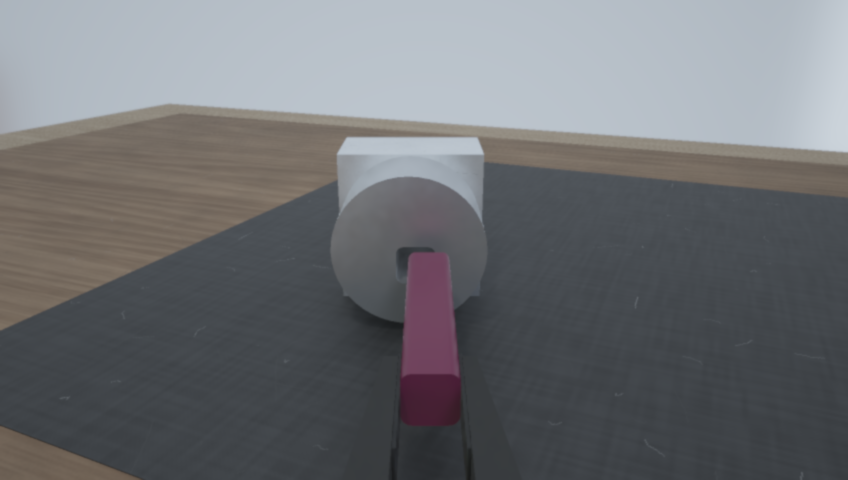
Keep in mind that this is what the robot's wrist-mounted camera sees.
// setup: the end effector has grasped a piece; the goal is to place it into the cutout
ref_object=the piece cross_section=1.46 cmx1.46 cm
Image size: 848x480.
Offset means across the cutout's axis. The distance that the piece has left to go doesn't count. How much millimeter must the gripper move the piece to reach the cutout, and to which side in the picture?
4.9 mm to the left
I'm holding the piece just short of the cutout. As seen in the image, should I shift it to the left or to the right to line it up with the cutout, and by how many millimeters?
To the left, 4.9 mm
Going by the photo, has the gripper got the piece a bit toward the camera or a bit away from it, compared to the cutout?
A bit toward the camera, 2.3 mm.
